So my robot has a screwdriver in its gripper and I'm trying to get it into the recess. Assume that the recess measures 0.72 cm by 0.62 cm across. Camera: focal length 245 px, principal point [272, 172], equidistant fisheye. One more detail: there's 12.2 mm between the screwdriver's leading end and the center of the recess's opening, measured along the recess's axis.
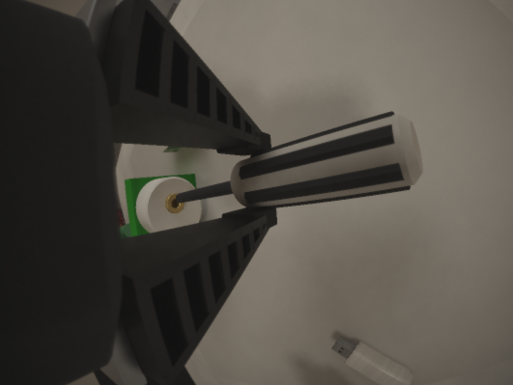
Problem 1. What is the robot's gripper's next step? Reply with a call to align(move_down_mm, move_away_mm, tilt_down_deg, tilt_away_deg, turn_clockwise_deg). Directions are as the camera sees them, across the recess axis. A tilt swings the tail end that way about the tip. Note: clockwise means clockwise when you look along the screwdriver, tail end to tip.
align(3.9, 3.3, 6, 0, -2)
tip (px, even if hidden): [179, 198]
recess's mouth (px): [175, 203]
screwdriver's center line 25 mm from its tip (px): [197, 194]
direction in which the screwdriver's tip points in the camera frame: [-0.75, 0.18, 0.64]
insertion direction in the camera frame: [-0.75, 0.08, 0.66]
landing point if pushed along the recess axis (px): [172, 198]
